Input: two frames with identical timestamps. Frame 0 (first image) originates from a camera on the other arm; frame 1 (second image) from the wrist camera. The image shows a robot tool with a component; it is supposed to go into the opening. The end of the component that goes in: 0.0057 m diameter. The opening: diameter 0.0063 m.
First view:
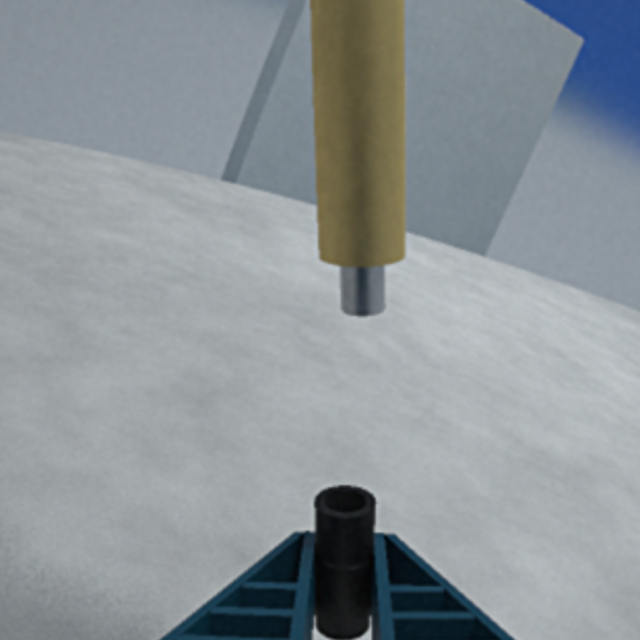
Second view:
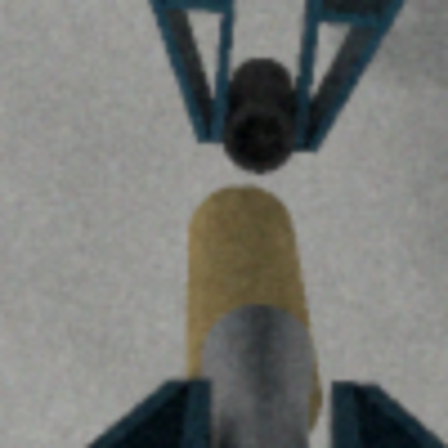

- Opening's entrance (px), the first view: (345, 500)
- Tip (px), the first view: (363, 309)
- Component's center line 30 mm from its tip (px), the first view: (358, 72)
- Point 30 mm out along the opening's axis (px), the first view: (350, 299)
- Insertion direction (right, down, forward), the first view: [-0.02, 0.88, 0.47]
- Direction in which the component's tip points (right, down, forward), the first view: [0.02, 0.87, 0.50]
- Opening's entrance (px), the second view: (259, 139)
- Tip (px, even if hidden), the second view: (239, 214)
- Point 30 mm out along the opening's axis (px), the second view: (255, 222)
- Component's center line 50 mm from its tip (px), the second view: (254, 413)
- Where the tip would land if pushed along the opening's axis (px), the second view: (245, 134)
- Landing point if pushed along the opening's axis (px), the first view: (357, 502)
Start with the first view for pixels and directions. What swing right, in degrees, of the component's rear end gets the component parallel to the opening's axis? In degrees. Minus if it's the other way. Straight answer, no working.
3
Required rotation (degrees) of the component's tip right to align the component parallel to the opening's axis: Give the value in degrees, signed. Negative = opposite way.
-3
